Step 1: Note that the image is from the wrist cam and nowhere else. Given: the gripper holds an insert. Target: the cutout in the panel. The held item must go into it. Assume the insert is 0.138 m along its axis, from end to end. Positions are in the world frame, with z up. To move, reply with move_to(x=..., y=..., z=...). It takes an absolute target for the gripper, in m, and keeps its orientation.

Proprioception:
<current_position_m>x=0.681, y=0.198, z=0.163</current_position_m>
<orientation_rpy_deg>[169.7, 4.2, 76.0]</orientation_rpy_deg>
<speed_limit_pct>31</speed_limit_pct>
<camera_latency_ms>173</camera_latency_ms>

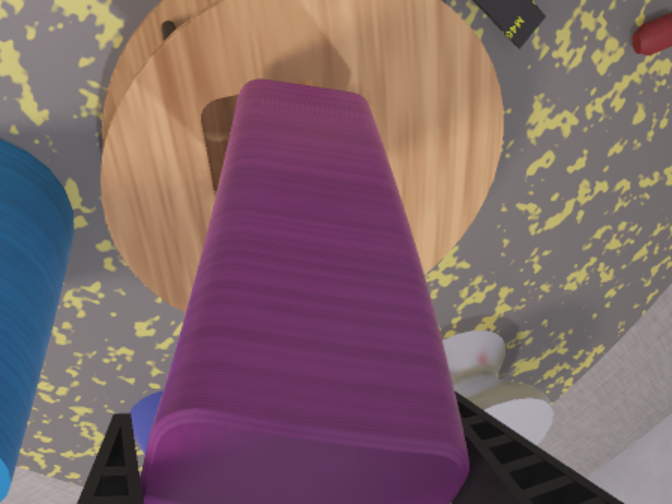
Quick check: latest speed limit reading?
31%
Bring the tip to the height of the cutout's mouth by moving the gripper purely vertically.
move_to(x=0.681, y=0.198, z=0.148)
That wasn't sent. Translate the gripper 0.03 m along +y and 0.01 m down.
move_to(x=0.681, y=0.228, z=0.153)
